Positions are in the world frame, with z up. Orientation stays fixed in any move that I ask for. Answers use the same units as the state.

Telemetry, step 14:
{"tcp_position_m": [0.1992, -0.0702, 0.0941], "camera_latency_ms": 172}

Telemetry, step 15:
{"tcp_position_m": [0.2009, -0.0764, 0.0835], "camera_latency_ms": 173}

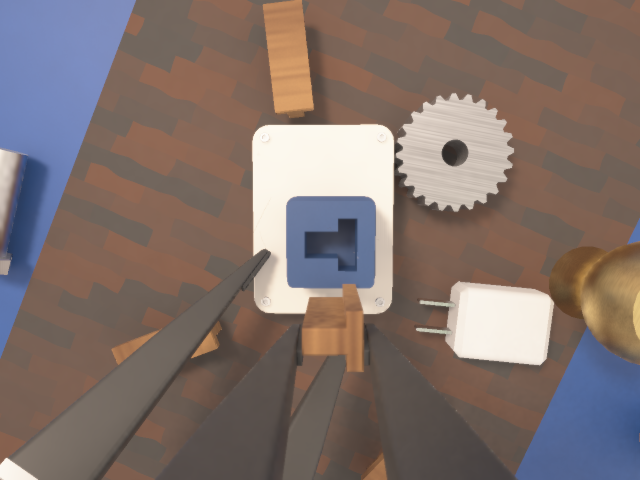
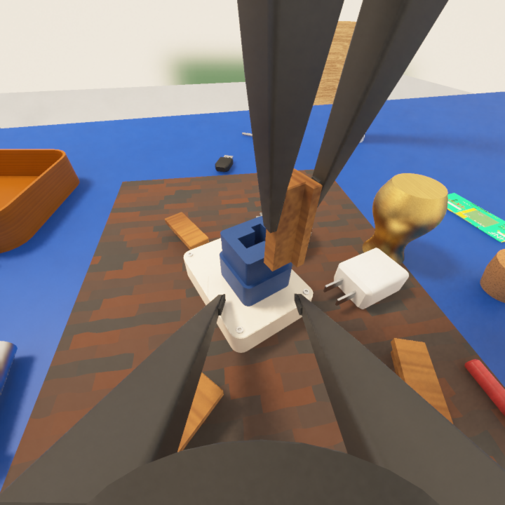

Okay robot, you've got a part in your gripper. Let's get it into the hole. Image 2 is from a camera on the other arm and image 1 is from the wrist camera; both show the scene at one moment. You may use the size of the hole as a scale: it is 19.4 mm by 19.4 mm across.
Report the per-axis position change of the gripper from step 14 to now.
[0.0017, -0.0062, -0.0106]
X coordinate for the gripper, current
0.2009
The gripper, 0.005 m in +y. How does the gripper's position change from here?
[0.0000, 0.0050, 0.0000]
